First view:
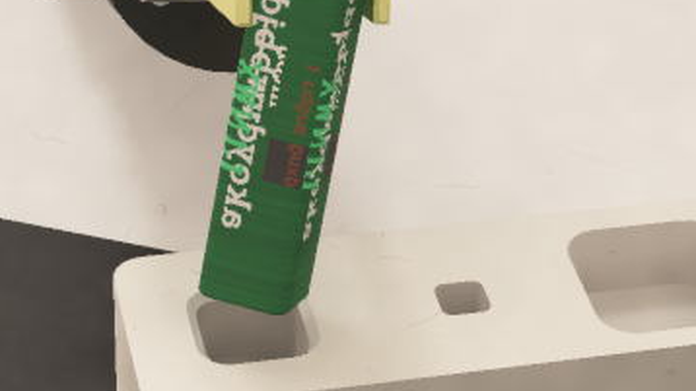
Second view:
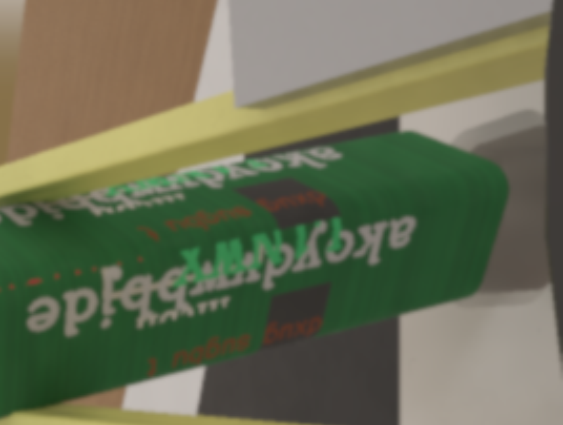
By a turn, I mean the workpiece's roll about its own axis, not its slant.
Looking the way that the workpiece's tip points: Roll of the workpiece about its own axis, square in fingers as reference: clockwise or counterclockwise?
Clockwise
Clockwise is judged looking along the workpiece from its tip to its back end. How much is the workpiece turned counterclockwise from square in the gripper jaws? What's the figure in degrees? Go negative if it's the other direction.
+29
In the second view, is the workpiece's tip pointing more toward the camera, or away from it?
Away
